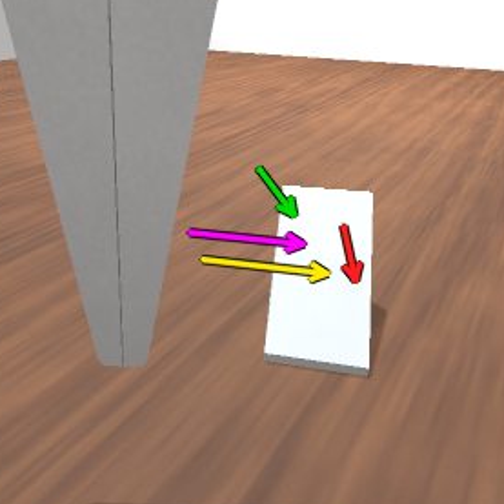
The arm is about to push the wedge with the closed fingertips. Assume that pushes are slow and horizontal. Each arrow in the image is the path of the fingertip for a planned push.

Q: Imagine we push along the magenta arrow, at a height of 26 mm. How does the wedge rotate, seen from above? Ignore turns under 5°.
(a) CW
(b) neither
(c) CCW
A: b

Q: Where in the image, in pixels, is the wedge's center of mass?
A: (317, 277)

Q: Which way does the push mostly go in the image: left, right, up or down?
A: right
